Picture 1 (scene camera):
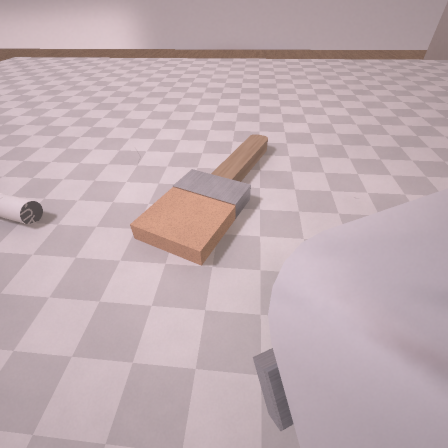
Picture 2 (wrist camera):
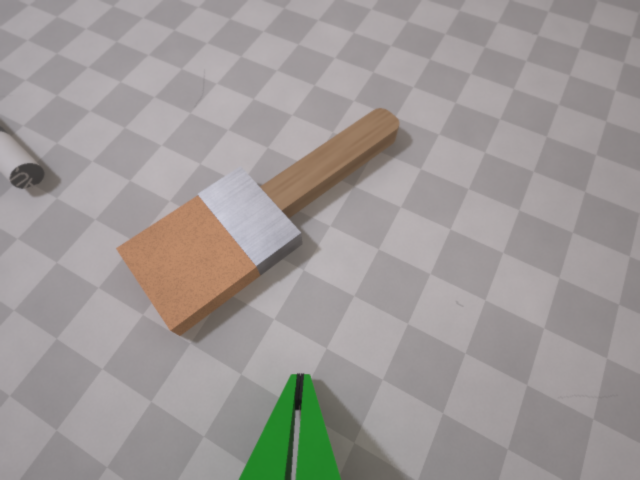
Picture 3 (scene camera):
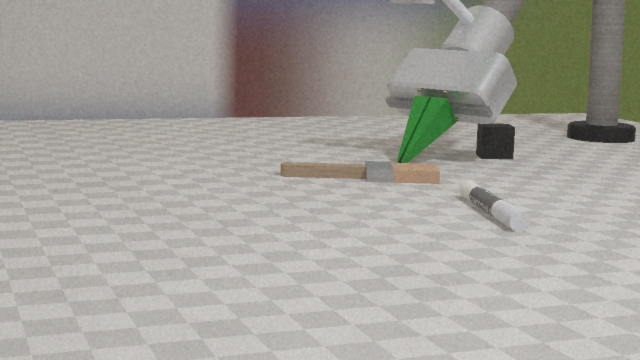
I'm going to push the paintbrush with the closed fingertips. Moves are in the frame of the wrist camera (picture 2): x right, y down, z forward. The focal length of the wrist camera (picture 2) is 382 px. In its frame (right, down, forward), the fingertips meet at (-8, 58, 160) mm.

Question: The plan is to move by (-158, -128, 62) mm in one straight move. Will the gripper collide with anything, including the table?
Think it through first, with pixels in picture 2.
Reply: Path of the gripper's tip: (300, 378) to (34, 120)
Height above the table: 4 mm to 4 mm
After 48 mm, a finger hits the paintbrush at (214, 300).
Answer: Yes
